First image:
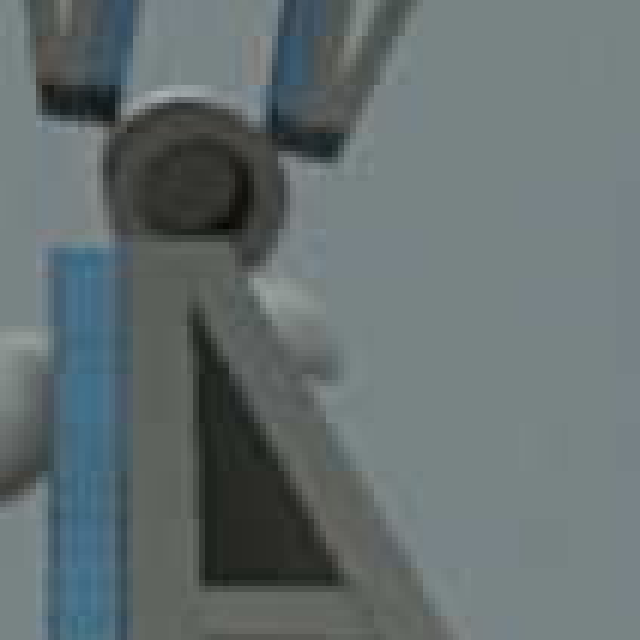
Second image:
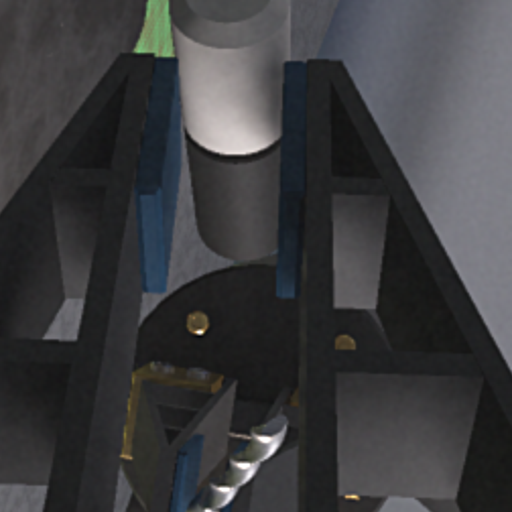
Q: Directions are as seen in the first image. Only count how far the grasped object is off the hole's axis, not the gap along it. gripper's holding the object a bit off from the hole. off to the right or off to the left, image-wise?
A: to the right
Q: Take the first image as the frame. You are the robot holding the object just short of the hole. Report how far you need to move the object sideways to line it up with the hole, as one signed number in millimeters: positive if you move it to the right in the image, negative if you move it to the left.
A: -2.0 mm
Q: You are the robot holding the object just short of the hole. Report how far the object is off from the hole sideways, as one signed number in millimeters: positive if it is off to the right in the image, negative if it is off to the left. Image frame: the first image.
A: +2.0 mm
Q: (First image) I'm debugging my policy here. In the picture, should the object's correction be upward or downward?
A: Upward
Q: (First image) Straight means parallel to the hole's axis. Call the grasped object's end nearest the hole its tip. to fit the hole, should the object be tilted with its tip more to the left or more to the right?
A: left
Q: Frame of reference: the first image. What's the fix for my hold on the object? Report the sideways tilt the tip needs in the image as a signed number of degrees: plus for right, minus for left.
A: -18°
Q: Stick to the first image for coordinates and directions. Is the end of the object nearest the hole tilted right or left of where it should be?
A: right
